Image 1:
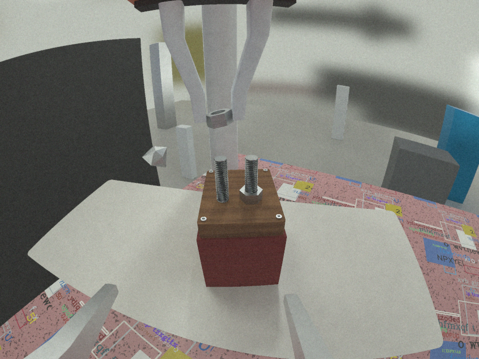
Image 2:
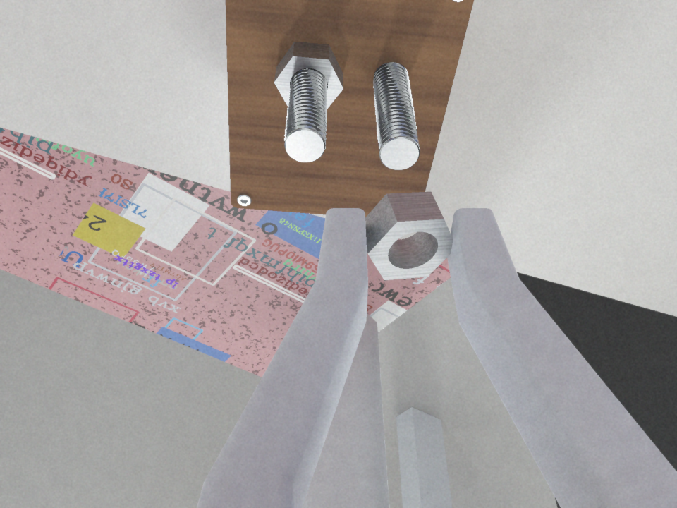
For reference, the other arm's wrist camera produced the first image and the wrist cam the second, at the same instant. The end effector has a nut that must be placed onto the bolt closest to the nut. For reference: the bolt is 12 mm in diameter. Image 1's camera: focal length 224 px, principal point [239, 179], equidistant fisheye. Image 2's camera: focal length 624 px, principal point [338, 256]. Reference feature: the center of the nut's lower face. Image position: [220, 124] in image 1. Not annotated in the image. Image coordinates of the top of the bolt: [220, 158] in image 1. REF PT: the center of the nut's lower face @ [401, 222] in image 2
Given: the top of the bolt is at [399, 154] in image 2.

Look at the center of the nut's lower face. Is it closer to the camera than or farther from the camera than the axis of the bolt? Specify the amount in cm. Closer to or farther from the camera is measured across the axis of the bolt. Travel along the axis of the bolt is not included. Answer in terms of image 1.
closer, 0.2 cm
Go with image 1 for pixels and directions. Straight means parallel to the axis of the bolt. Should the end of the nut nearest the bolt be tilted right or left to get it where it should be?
left
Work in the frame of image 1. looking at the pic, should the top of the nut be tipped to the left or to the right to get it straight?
right
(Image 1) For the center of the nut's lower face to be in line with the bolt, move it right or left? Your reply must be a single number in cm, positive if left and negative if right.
0.2
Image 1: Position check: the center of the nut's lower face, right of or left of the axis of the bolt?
right
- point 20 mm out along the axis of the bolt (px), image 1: [219, 136]
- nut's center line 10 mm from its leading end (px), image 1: [217, 112]
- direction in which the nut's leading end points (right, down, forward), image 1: [0.21, 0.85, 0.49]
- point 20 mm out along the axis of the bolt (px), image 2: [404, 199]
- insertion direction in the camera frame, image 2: [0.00, -0.71, 0.71]
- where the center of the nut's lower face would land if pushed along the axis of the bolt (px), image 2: [393, 148]
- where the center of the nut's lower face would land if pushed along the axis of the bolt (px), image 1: [222, 158]
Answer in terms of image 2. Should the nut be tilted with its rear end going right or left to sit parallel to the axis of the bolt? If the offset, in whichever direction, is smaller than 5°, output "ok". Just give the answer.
left
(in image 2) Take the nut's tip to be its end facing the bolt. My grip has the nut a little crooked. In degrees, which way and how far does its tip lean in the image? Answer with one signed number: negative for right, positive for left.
11°
